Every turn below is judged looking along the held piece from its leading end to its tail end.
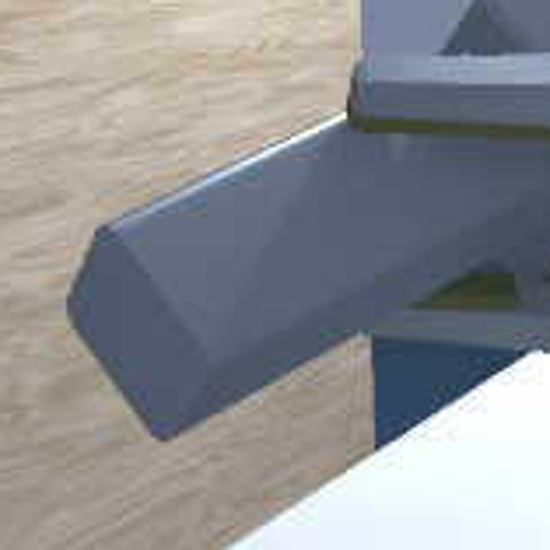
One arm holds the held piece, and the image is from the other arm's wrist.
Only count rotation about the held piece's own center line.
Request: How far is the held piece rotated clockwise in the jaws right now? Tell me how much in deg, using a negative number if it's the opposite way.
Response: 20
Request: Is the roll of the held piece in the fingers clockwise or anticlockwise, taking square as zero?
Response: Clockwise
